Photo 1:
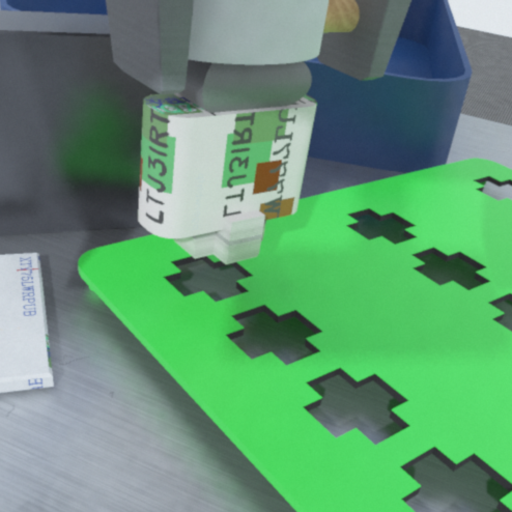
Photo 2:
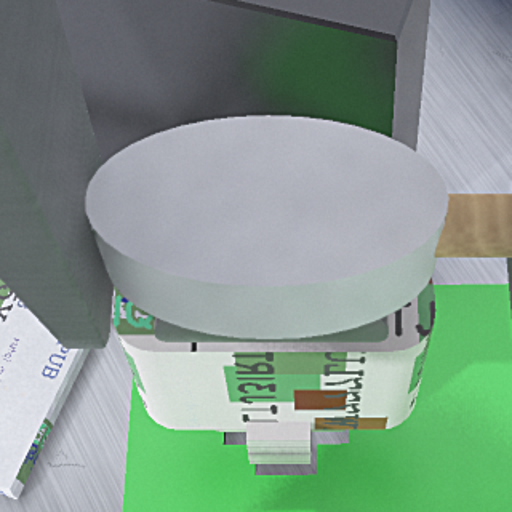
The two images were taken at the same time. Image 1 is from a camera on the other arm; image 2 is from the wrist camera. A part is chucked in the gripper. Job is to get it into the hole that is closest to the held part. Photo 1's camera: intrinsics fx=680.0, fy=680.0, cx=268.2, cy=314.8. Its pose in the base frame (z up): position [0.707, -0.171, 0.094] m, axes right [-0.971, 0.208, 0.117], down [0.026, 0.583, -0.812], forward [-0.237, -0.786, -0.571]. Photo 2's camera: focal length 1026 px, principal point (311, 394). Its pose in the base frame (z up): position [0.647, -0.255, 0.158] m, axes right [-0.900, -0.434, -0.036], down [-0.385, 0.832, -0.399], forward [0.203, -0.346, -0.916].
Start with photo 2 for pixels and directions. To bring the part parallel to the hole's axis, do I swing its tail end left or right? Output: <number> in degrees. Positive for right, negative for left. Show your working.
Lower end at (281, 405)
50 mm back along its center line: (268, 217)
If it were straight, that would be at (250, 217)
The difference has a component of 16.9 px right
At about 9.68 px/mm, that's 16.9 / 9.68 = 1.7 mm
Its tail end leans asin(1.7 / 50) = 2° that way, so its lower end points left
Final answer: -2
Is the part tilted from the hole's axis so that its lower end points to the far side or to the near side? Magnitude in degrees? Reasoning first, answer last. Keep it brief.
If it were straight, the part would be seen about 23° from end-on
It's seen about 23° from end-on
Its tail end leans 23 - 23 = 0°
Final answer: 0°
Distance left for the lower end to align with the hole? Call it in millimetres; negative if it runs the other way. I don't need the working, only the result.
-0.5
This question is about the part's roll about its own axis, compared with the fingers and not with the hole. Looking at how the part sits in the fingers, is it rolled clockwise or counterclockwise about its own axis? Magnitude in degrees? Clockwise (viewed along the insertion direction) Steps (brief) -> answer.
Across its lower end, its midline runs from (220, 405) to (341, 405)
Square in the fingers, that would run from (220, 405) to (341, 405)
So it's rolled about 0°
Final answer: 0°
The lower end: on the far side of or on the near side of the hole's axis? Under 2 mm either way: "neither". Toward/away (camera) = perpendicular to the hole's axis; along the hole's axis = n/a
Near side
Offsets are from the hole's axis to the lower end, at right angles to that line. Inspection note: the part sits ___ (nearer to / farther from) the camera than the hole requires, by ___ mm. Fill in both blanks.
Nearer to, 2.7 mm
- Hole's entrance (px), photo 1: (208, 276)
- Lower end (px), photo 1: (218, 242)
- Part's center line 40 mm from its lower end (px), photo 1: (239, 61)
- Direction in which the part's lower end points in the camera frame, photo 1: [-0.15, 0.82, 0.55]
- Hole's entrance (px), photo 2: (286, 416)
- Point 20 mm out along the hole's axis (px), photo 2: (278, 362)
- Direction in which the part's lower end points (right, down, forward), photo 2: [0.00, 0.40, 0.92]
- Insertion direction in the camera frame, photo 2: [0.04, 0.40, 0.92]
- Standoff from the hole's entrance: 10.7 mm
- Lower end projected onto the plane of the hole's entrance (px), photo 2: (285, 432)
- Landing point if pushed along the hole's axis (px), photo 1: (214, 281)
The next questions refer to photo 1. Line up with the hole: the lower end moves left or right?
Left
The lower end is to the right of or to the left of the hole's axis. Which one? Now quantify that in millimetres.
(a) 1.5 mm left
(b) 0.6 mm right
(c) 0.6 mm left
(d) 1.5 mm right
d
